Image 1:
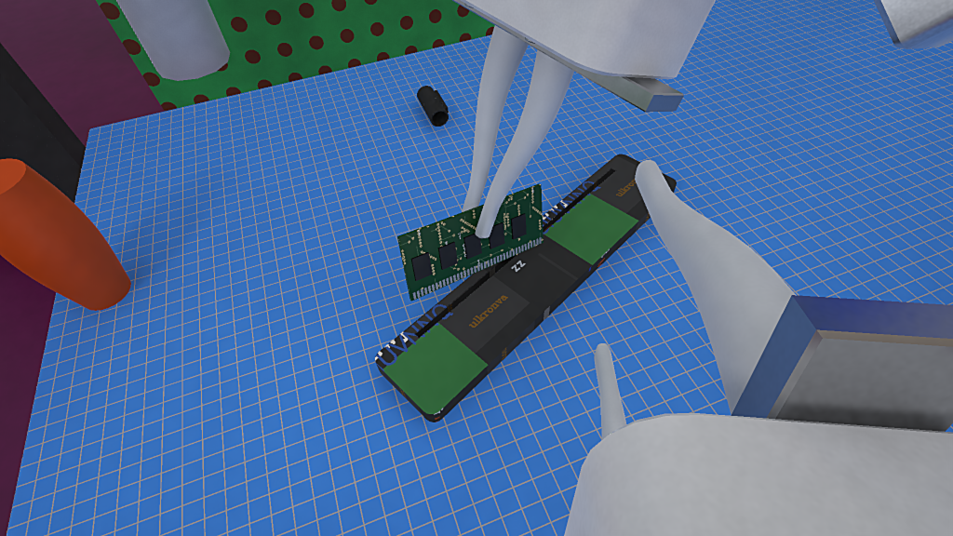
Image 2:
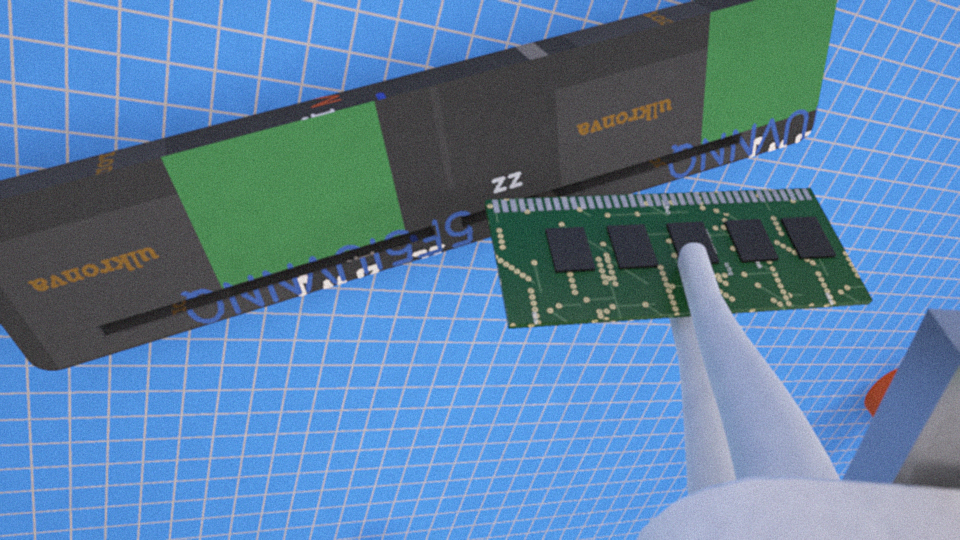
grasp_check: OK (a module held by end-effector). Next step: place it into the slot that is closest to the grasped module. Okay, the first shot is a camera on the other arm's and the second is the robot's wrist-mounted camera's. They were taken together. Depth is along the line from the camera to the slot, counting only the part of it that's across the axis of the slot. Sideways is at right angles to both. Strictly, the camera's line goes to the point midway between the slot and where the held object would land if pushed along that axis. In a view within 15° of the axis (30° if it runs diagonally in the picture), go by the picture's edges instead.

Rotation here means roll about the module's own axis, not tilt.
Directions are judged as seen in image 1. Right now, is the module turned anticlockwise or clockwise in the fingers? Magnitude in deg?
clockwise, 2°
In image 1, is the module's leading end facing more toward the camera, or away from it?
away
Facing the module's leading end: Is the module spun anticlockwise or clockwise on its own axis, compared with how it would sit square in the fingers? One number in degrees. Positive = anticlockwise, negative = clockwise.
+2
